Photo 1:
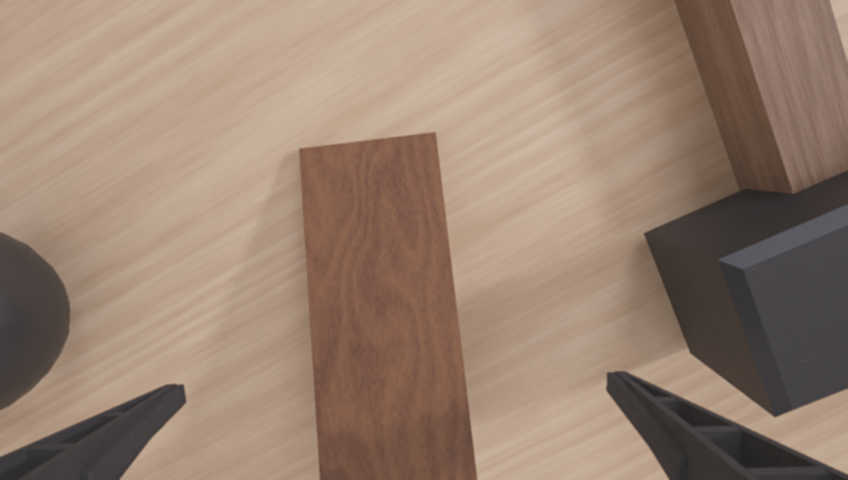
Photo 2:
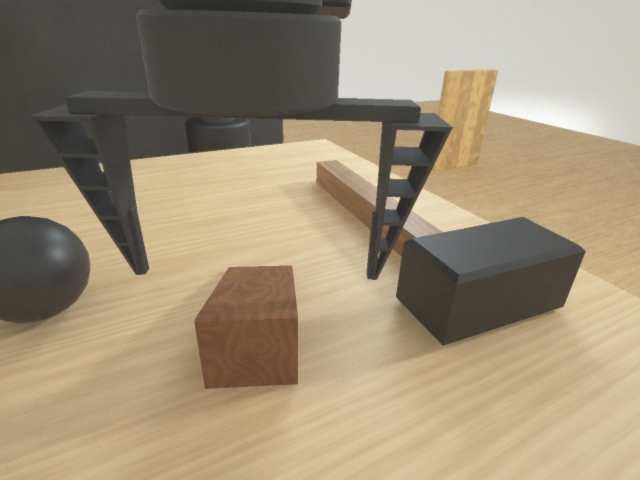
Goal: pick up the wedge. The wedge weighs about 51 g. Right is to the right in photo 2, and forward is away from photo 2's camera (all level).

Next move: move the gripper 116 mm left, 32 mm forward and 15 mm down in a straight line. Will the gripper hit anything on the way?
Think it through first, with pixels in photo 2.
Path of the gripper's tip: (257, 274) to (62, 261)
Height above the table: 38 mm to 22 mm
After 40 mm, a finger hits the ball at (71, 257).
Answer: Yes
